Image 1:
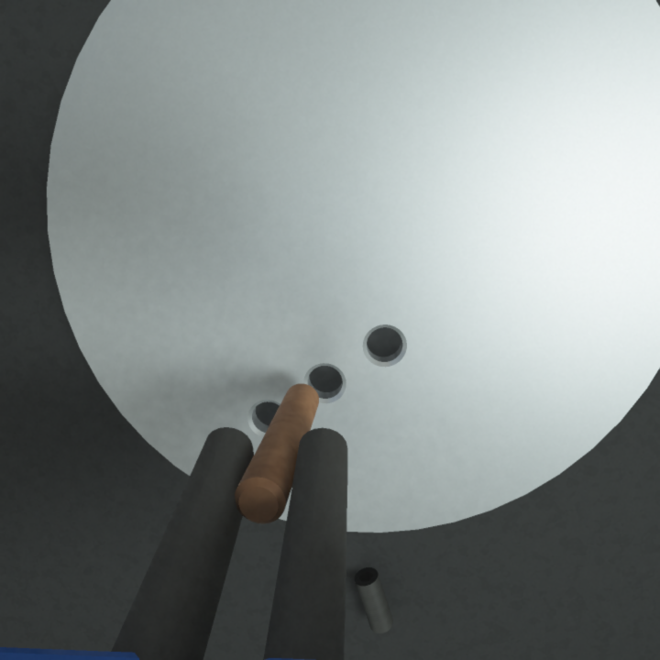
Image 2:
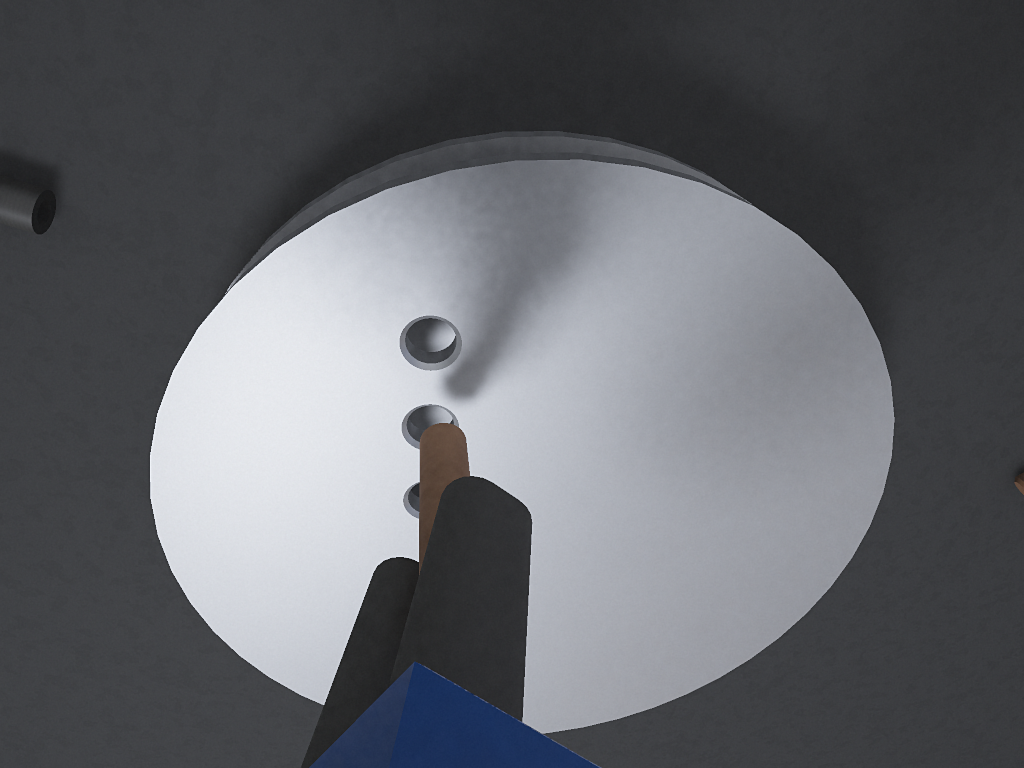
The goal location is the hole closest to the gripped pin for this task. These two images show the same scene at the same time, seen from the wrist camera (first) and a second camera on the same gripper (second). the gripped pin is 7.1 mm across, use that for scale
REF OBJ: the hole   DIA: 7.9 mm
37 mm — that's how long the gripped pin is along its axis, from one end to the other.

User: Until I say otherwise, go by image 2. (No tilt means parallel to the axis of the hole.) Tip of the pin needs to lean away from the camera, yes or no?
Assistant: No
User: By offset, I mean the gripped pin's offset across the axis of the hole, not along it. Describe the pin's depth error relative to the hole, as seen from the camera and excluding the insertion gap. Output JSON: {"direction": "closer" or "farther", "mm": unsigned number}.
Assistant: {"direction": "closer", "mm": 4}
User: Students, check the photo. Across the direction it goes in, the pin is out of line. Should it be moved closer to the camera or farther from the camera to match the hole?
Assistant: Farther
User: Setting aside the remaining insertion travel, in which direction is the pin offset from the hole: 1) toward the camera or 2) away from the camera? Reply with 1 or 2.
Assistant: 1
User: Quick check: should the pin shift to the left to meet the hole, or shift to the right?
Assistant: It should shift to the left.
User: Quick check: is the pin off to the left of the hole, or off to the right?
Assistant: It's off to the right.
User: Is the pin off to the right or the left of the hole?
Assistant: It's off to the right.
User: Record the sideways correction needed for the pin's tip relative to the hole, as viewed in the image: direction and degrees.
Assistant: Right, 1.7°
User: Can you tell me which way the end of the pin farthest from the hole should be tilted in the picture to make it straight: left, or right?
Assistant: Left
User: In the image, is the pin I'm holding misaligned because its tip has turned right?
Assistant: No
